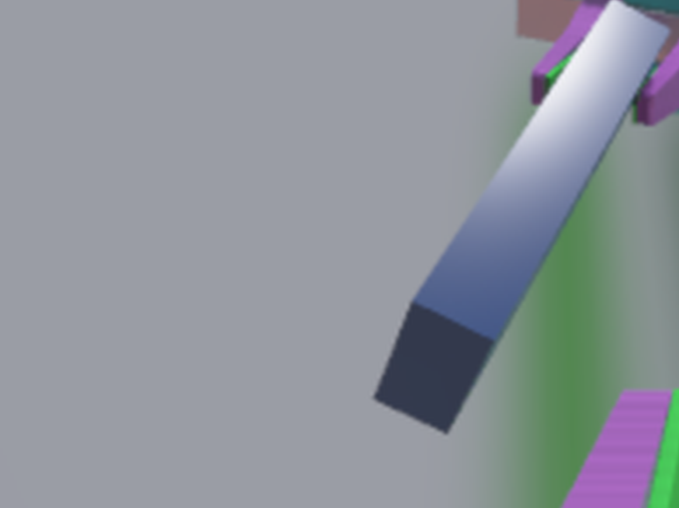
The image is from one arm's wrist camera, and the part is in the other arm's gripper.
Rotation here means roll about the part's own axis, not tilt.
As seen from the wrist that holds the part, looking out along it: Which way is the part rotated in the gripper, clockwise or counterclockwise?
counterclockwise
